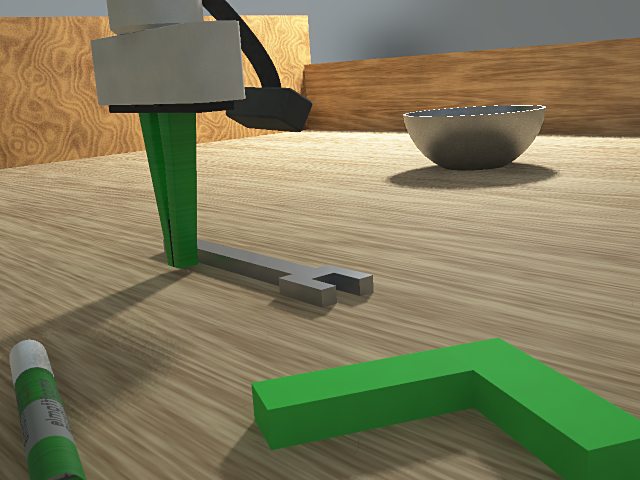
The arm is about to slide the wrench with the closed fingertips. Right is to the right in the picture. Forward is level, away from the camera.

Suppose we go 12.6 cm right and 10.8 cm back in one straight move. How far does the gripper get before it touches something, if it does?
About 6.0 cm
